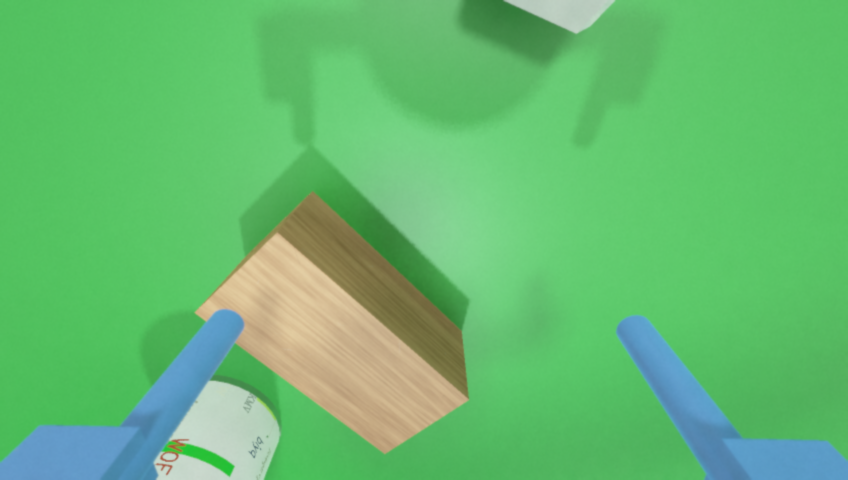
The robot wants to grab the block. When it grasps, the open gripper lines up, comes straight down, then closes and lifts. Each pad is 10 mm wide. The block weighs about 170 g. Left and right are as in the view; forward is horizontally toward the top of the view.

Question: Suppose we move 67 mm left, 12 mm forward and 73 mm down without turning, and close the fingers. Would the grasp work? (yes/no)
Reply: no

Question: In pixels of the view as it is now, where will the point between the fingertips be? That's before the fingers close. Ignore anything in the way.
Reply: (280, 202)

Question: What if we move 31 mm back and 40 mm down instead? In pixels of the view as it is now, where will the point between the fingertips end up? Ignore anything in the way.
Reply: (429, 328)

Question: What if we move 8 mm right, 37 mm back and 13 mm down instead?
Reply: (451, 388)

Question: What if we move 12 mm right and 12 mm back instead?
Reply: (467, 357)

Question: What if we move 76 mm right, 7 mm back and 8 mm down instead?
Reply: (667, 329)

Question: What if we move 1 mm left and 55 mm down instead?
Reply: (427, 245)

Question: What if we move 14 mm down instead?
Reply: (429, 299)

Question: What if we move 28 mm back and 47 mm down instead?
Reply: (429, 312)
